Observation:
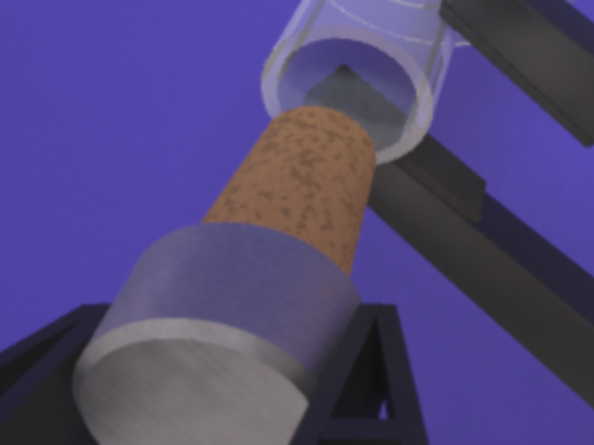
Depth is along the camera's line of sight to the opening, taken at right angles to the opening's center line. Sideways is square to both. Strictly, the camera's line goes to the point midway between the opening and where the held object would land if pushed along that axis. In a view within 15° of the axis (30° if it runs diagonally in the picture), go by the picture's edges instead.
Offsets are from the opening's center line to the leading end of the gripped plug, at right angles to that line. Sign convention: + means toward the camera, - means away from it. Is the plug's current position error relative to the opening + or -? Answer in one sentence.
The error is -.
